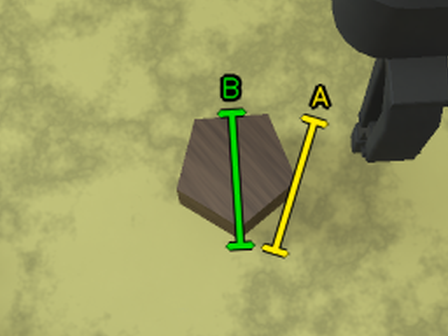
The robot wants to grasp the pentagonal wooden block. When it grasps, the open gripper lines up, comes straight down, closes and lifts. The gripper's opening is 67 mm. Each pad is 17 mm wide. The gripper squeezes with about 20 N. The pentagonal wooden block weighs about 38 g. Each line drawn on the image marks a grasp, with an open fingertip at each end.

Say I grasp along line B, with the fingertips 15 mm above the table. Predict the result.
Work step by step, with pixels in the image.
Open fingertips: (231, 113) and (240, 245)
Way in: clear.
The fingers overlap it by 14 mm from their tips.
Width at the pads: 54 mm
Once gripped, the pads press on it head-on.
Weight: about 38 g
Center of mass: (235, 173), 2 mm horizontally from the middle of where it's gripped
The pads can hold that.
Answer: It's held firmly, and lifts cleanly.
